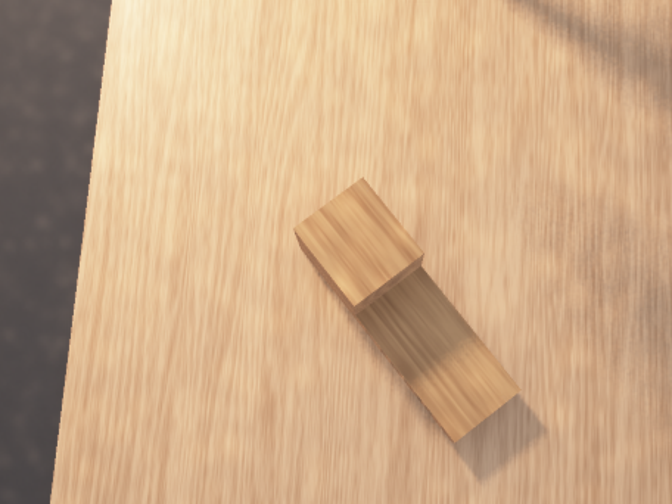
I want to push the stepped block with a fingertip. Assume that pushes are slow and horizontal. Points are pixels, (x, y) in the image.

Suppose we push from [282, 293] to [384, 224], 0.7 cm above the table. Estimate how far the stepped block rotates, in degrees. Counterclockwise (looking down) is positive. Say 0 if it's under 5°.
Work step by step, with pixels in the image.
In the image, it goes mostly right.
The center of mass is at [387, 288].
The push's line passes above the center of mass.
Pushing right, above the center of mass, turns it clockwise.
Answer: -33
